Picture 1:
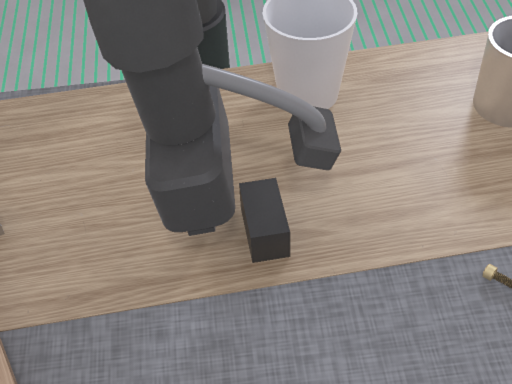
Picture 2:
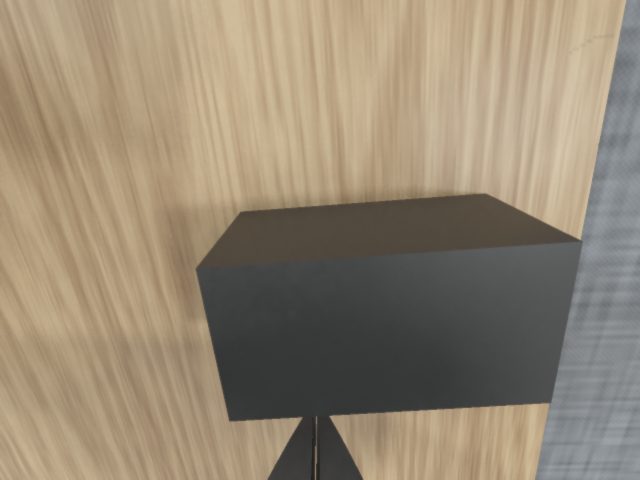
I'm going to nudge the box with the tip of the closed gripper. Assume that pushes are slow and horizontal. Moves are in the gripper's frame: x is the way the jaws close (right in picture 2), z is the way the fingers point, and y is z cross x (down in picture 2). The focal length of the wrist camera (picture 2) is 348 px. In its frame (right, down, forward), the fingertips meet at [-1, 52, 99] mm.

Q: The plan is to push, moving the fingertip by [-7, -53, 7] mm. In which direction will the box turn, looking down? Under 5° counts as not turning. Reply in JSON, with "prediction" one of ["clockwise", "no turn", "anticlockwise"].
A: {"prediction": "clockwise"}

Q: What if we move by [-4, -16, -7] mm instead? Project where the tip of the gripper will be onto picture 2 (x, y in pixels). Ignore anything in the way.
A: [301, 408]

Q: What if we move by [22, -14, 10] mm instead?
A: [392, 359]

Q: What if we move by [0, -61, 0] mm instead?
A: [318, 230]
